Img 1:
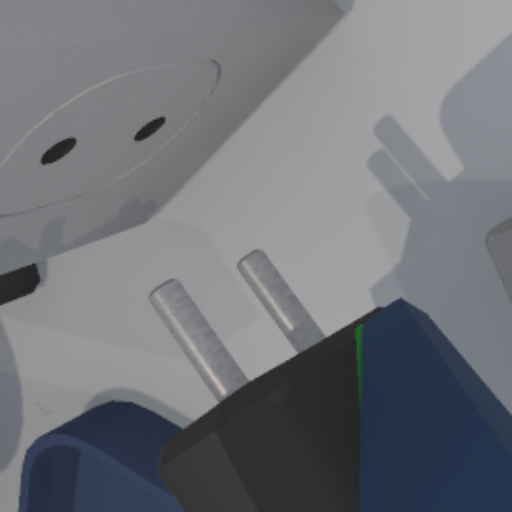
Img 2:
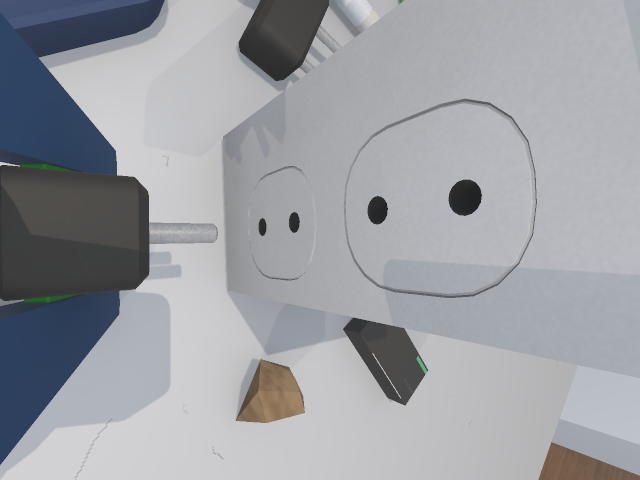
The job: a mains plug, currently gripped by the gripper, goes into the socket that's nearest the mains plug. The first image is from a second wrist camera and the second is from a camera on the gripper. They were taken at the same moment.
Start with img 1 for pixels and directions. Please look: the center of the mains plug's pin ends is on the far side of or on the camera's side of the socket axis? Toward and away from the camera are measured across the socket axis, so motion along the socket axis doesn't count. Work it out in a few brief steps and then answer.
Img 1: tip at x=207, y=270, socket at x=106, y=139
Img 2: tip at x=199, y=233, socket at x=277, y=224
Let g be the gap along the axis, d the offset away from img 1's camera, and s the offset to the right in img 1
s ≈ 0.6 mm
In img 1 it looks 21.0 mm out along the axis: 0.95 g + 0.32 d = 21.0
In img 2 it looks 2.2 mm across the axis (down is positive): -0.57 d + 0.82 s = 2.2
Solving: g = 23.1 mm, d = -3.0 mm
So: Camera's side
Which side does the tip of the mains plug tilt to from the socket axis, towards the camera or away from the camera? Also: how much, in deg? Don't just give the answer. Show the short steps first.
Tip at x=207, y=270
30 mm back along its center line: x=347, y=463
If it were straight, that would be at x=354, y=456
The difference has a component of 1.1 px towards the camera
At about 0.86 px/mm, that's 1.1 / 0.86 = 1.3 mm
Its rear end leans asin(1.3 / 30) = 2° that way, so its tip points away from the camera
So: Away, 2 deg
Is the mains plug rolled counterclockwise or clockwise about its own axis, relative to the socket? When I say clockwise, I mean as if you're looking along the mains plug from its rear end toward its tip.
Clockwise
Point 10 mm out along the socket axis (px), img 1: x=148, y=197
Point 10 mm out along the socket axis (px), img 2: x=245, y=224
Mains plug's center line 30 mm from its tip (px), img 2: x=48, y=233
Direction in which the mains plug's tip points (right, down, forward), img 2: [0.78, -0.01, 0.63]
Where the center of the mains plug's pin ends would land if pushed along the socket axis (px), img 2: x=280, y=232
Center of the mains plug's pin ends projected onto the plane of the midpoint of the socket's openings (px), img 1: x=106, y=131
